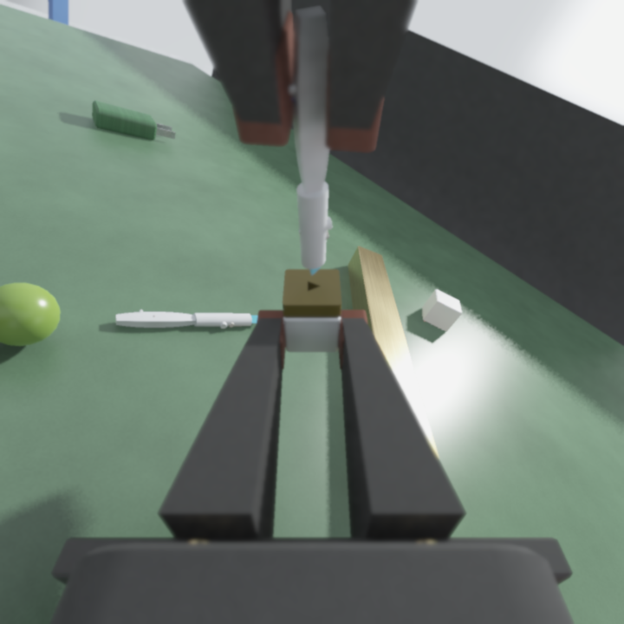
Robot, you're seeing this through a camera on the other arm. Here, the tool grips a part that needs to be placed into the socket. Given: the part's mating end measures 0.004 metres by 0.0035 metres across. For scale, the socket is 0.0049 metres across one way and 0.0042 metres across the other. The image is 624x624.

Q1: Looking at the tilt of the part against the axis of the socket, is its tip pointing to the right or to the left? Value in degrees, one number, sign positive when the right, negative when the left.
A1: +1
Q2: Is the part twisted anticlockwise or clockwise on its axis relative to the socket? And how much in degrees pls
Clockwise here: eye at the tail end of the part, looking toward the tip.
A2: Hard to tell from this view: probably between 3° anticlockwise and 31° anticlockwise. A closer look or another angle would help.
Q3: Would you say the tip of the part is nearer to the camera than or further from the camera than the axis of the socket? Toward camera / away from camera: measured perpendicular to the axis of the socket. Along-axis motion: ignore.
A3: Further
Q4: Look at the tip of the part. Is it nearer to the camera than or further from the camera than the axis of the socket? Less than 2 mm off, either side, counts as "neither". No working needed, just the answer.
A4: Further
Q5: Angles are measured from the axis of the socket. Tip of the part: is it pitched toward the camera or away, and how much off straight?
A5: Away, 18°
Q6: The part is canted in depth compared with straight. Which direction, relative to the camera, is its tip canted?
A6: Away from the camera
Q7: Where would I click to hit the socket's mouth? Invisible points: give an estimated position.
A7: [311, 286]
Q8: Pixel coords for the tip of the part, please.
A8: [313, 269]
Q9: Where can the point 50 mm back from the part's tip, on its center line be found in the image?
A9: [311, 121]
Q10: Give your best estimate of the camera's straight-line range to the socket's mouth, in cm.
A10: 11.4 cm
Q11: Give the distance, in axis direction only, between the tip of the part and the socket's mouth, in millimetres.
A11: 4.2 mm
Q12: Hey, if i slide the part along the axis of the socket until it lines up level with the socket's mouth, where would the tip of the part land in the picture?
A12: [313, 279]
